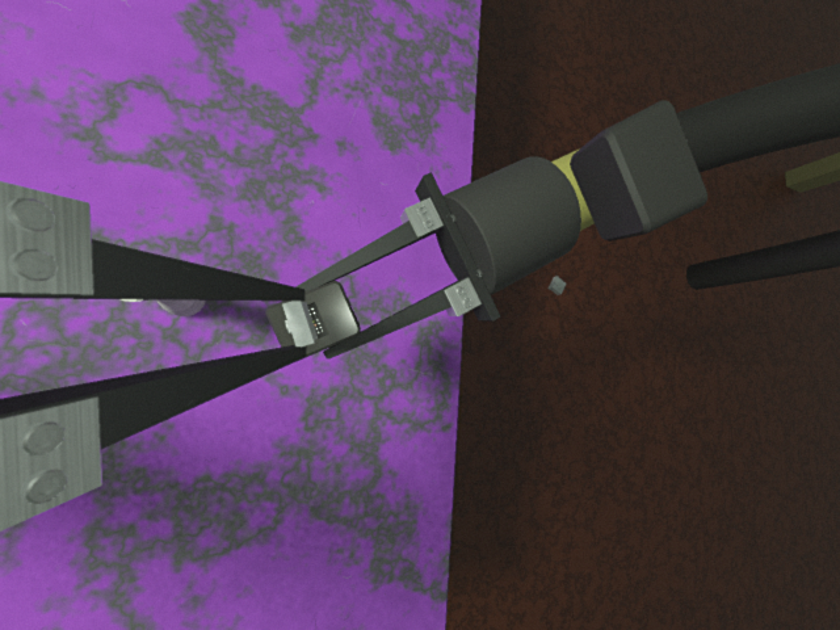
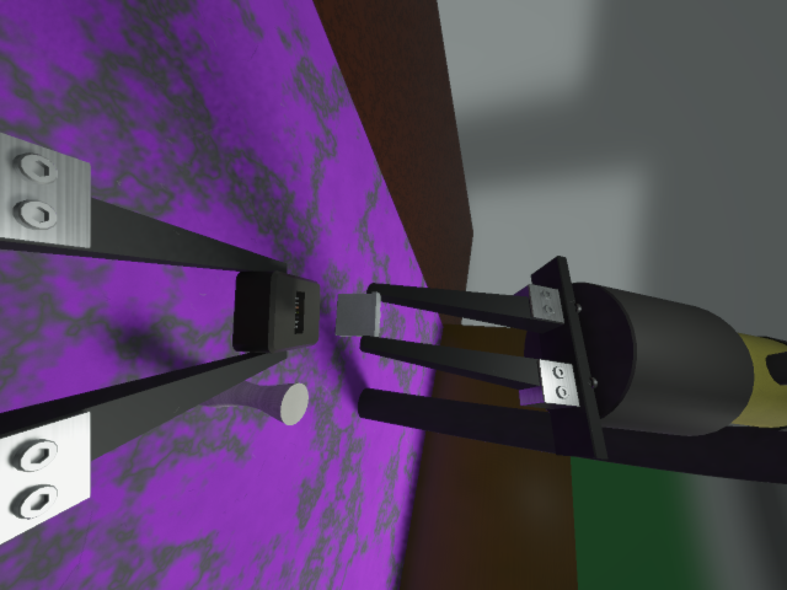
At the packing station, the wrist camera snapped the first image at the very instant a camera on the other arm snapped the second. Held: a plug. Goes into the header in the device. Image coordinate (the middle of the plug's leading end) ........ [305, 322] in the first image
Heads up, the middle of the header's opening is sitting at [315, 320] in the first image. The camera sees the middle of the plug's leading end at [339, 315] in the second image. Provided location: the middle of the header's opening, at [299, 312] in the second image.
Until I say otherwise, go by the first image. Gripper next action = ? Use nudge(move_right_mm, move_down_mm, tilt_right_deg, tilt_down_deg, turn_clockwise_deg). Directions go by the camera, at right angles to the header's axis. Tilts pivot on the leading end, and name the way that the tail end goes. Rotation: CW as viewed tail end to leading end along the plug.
nudge(2.2, -0.1, 0, 0, -6)
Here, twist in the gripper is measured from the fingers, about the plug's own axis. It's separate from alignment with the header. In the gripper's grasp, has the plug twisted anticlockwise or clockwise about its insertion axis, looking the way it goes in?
Anticlockwise
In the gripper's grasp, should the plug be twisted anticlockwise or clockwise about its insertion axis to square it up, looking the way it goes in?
Clockwise
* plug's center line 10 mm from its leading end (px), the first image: [301, 323]
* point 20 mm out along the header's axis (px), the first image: [309, 322]
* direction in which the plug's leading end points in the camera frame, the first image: [-0.19, -0.01, 0.98]
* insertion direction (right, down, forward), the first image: [-0.19, -0.01, 0.98]
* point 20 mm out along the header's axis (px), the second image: [344, 313]
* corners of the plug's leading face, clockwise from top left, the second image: [337, 293], [343, 296], [340, 335], [334, 335]
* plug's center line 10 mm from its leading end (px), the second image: [362, 315]
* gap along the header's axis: 16.6 mm
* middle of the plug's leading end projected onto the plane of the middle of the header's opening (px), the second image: [302, 314]
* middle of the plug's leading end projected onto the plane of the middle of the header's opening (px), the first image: [310, 321]
